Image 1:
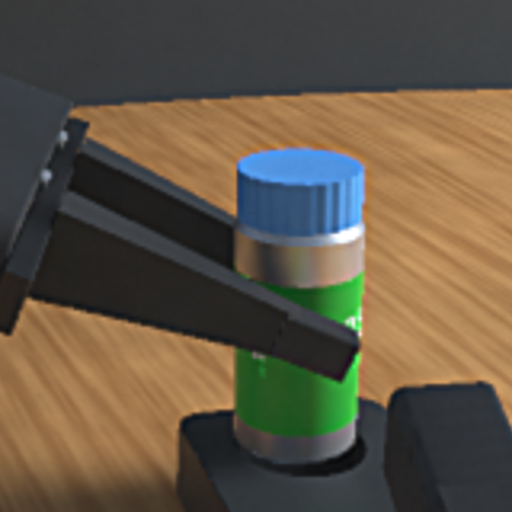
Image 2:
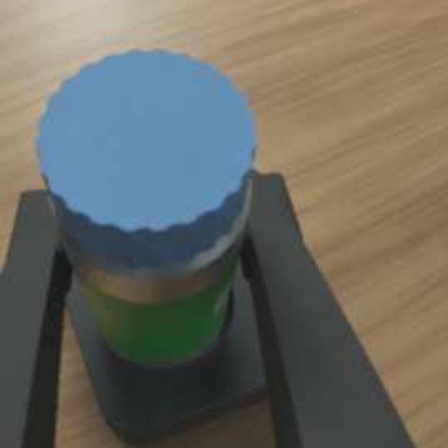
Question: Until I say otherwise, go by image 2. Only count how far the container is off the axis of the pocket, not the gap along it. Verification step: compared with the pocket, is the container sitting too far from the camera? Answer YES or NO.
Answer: NO
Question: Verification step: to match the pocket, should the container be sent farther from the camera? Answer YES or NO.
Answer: YES
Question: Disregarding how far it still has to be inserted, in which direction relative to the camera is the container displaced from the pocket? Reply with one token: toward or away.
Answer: toward
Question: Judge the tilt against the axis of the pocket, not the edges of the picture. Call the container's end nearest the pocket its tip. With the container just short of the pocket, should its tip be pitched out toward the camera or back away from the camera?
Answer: Out toward the camera
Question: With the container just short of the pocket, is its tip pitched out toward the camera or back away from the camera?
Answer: Back away from the camera
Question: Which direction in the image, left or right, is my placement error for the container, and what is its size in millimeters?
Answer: Left, 1 mm
